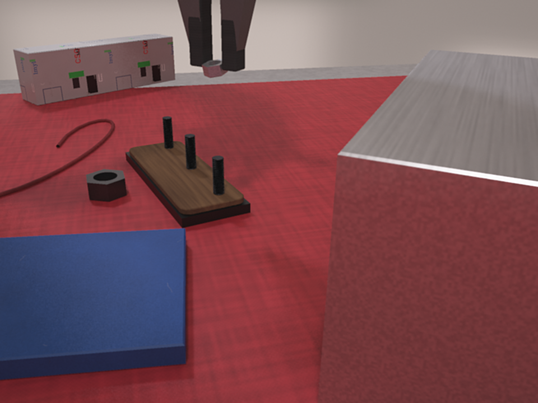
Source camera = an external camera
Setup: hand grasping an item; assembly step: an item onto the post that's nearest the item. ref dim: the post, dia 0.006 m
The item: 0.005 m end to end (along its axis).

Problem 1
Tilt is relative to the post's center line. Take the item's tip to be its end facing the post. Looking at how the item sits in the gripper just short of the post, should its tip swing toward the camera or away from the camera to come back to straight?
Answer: Its tip should swing 6° toward the camera.
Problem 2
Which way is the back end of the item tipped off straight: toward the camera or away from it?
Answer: The back end is tipped toward the camera.
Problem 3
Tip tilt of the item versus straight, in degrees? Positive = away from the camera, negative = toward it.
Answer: +6°
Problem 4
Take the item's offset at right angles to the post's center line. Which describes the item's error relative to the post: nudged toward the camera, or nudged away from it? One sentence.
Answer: It's nudged toward the camera.
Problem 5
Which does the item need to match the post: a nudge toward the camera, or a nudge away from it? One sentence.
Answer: It needs a nudge away from the camera.
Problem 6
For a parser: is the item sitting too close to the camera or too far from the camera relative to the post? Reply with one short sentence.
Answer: It is too close to the camera.
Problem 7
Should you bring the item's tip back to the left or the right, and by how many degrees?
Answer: The left, 11°
